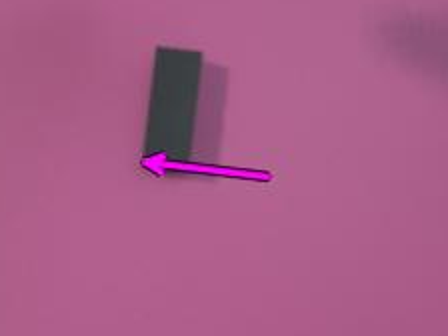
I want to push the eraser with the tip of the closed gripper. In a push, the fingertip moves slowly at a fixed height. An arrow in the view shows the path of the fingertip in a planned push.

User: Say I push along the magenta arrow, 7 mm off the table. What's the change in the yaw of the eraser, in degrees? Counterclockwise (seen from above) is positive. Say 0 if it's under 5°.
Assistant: -45
